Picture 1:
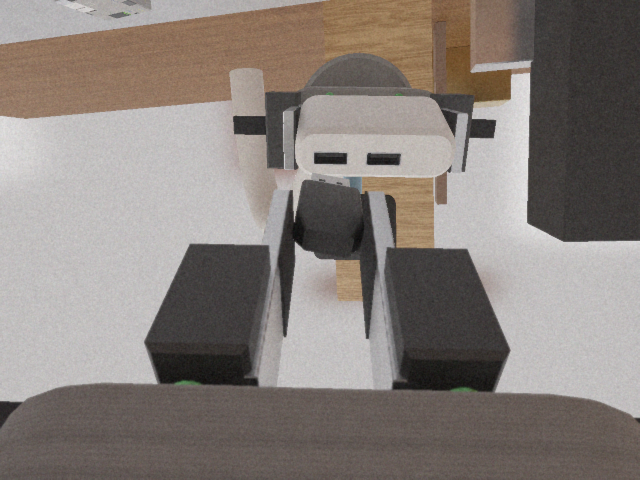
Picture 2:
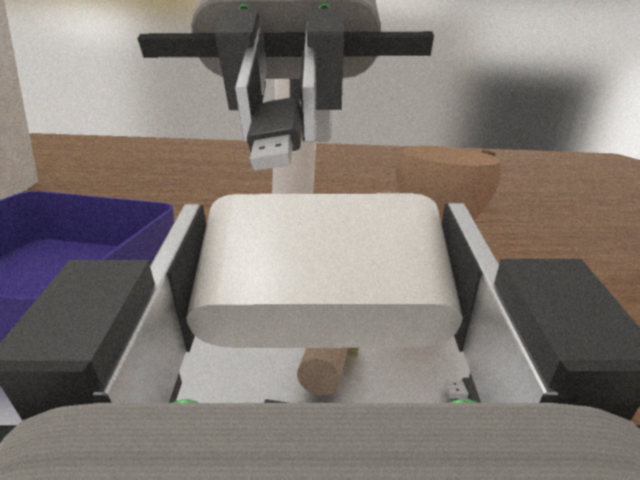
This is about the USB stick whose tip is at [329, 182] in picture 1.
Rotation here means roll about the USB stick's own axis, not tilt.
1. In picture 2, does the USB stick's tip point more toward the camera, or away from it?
toward

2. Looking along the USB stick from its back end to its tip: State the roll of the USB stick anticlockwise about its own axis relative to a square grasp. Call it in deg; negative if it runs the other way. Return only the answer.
-10
